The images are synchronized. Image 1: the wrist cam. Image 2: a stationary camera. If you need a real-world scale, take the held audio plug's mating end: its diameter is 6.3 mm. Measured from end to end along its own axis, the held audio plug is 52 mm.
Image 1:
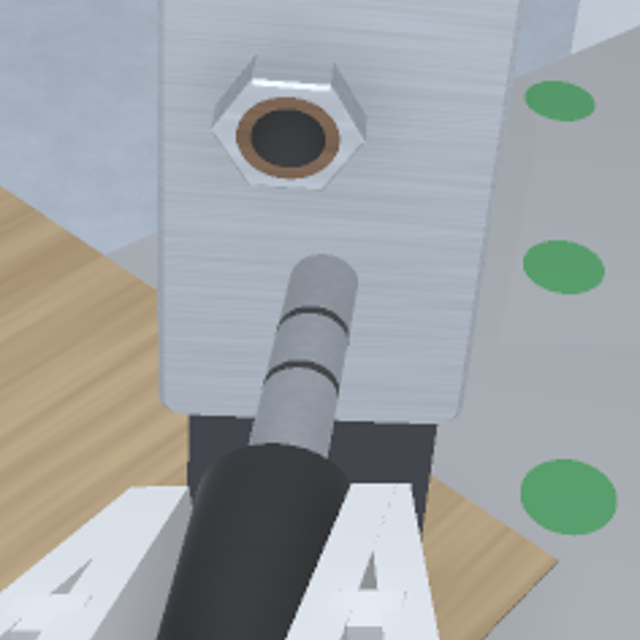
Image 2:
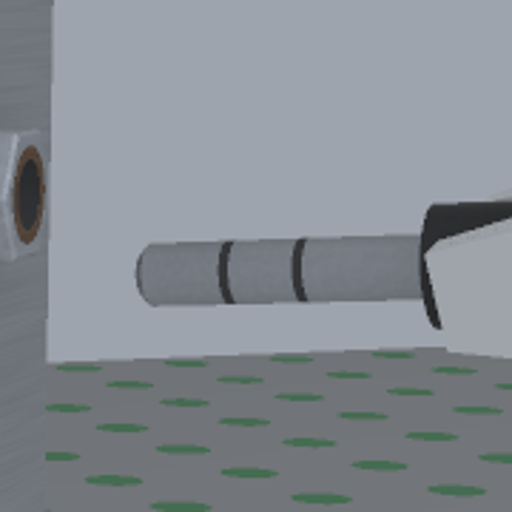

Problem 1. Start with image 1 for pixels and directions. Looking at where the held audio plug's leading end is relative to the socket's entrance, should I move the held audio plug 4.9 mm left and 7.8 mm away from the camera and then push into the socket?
Not yet. That move goes the wrong way. Tilt the held audio plug's tail end 4.1 degrees right and 4.7 degrees away from the camera, pivoting on its leading end. Shift the held audio plug 4.9 mm left and 7.8 mm toward the camera. Then slide it straight in.
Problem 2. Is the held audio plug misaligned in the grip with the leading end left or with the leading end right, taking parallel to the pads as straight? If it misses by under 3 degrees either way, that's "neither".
Left
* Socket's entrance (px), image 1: (288, 138)
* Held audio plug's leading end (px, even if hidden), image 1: (325, 275)
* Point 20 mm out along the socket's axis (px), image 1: (270, 274)
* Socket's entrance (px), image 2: (28, 194)
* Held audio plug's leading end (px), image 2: (143, 275)
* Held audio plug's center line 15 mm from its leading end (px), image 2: (287, 270)
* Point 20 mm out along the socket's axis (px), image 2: (223, 203)
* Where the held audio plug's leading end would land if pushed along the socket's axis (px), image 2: (41, 269)
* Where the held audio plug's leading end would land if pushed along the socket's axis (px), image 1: (331, 205)
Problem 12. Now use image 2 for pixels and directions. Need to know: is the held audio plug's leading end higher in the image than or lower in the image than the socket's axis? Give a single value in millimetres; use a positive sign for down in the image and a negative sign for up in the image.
7.5
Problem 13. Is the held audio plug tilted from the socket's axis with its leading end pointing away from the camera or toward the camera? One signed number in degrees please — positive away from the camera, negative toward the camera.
4.4
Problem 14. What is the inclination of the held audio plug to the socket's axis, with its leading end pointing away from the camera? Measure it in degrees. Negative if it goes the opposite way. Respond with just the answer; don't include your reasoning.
4.4
